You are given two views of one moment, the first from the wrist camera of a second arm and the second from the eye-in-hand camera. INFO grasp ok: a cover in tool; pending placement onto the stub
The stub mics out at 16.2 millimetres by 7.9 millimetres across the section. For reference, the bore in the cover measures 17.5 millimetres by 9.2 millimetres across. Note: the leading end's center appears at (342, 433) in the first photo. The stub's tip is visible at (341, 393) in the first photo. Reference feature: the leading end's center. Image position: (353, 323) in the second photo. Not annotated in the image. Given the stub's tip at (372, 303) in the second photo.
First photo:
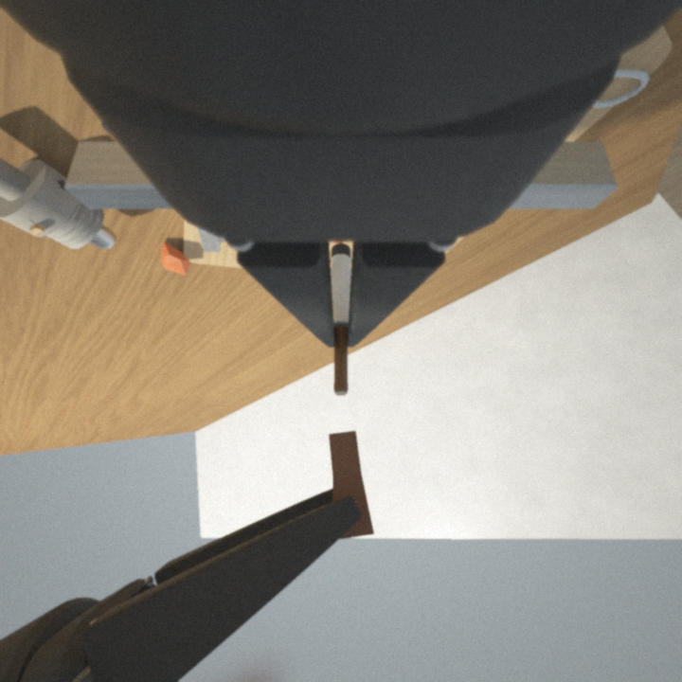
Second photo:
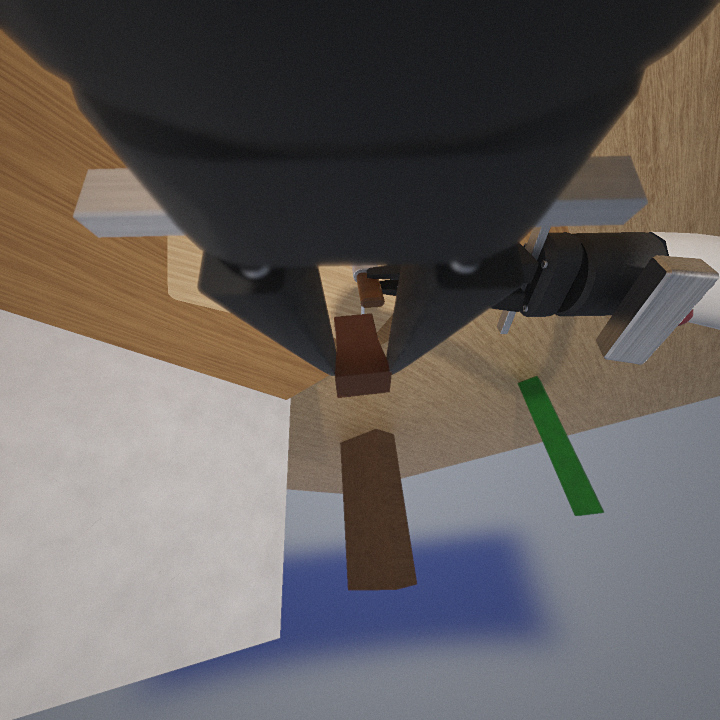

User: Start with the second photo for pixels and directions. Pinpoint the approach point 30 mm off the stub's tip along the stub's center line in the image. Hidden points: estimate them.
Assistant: (379, 331)
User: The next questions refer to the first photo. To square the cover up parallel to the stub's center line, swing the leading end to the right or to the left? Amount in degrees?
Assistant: Right, 6.7 deg
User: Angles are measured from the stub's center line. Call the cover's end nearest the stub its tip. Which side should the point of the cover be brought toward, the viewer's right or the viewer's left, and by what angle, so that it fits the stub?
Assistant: The viewer's right, 6.7°
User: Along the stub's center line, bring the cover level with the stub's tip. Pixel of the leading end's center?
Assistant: (342, 398)
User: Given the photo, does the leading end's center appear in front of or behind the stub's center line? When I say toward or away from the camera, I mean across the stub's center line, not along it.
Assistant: Behind
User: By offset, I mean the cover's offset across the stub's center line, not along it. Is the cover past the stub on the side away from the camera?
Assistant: Yes
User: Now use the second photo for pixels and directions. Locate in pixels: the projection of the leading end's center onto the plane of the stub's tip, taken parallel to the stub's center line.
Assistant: (351, 306)
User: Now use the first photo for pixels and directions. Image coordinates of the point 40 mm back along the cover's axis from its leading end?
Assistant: (351, 515)
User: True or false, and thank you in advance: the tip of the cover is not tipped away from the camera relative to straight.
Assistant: False
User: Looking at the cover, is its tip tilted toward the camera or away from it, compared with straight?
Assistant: away
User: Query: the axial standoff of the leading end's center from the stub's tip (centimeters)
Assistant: 1.99 cm
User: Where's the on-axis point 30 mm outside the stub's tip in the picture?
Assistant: (341, 453)
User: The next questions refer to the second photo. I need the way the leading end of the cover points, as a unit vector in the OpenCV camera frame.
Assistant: [-0.13, -0.76, 0.64]
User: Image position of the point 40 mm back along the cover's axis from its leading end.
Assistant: (362, 375)
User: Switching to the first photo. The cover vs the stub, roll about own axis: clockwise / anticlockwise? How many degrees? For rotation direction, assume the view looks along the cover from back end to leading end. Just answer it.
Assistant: 0.0 deg
